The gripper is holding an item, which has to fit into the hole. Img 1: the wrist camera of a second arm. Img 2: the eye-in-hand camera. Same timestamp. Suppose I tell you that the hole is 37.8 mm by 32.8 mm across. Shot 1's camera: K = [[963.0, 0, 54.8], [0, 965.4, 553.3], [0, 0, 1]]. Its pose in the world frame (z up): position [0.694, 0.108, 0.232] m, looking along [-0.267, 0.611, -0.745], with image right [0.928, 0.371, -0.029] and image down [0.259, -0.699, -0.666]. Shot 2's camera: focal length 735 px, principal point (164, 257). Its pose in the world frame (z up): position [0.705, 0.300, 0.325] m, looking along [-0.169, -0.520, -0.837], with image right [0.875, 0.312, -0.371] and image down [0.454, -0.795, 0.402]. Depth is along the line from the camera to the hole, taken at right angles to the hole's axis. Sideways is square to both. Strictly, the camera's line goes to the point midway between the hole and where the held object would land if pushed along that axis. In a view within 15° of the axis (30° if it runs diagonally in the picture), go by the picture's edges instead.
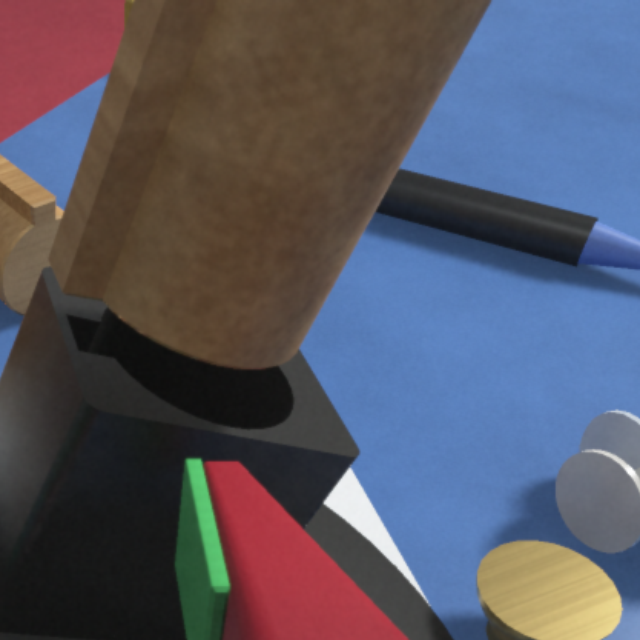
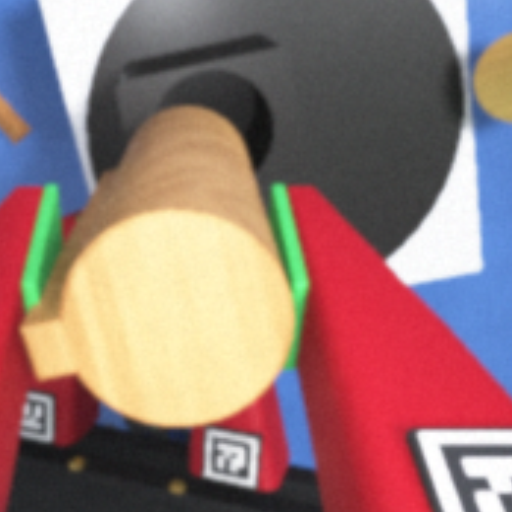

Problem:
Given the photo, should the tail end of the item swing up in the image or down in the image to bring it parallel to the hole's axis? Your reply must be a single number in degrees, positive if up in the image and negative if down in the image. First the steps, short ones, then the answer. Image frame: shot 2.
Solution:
Tip at (186, 168)
50 mm back along its center line: (182, 225)
If it were straight, that would be at (194, 231)
The difference has a component of 6.0 px up in the image
At about 4.92 px/mm, that's 6.0 / 4.92 = 1.2 mm
Its tail end leans asin(1.2 / 50) = 1° that way, so its tip points down in the image
Answer: -1
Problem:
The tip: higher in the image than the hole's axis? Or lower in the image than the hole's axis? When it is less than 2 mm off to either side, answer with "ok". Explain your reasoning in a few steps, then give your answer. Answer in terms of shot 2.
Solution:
Tip at (186, 168), hole at (213, 132)
Gap along the axis ≈ 11.4 mm
Pushed straight in, it lands at (185, 158)
Its miss has a component of 26.0 px down in the image
Scale that way ≈ 3.68 px/mm
Offset = 26.0 / 3.68 = 7.1 mm
Answer: Lower
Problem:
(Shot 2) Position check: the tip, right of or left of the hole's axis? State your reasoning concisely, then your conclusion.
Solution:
Tip at (186, 168), hole at (213, 132)
Gap along the axis ≈ 11.4 mm
Pushed straight in, it lands at (185, 158)
Its miss has a component of 27.4 px left
Scale that way ≈ 3.7 px/mm
Offset = 27.4 / 3.7 = 7.4 mm
Answer: Left
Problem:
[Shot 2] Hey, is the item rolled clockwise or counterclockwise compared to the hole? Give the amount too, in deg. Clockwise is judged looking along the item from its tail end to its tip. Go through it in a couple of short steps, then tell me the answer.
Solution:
Across its tip, its midline runs from (120, 184) to (253, 152)
Matched to the hole, that would run from (119, 181) to (254, 155)
So it's rolled about 2° counterclockwise
Answer: Counterclockwise, 2°
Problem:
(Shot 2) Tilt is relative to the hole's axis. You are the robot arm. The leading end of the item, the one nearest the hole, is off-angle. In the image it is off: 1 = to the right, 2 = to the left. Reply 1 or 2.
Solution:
1
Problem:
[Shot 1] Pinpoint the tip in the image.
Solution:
(192, 304)
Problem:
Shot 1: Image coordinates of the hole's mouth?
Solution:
(198, 359)
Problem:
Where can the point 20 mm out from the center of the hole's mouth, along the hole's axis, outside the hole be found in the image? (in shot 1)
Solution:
(262, 244)
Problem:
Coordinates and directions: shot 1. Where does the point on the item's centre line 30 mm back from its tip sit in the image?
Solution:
(291, 85)
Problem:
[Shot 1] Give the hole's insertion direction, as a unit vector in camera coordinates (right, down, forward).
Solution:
[-0.35, 0.68, 0.65]
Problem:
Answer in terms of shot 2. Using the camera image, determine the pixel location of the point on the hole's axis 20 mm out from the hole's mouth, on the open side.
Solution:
(218, 148)
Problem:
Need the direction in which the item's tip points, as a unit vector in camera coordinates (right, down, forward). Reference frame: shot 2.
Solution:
[0.04, -0.33, 0.94]
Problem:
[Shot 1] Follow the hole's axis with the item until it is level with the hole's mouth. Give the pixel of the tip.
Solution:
(158, 370)
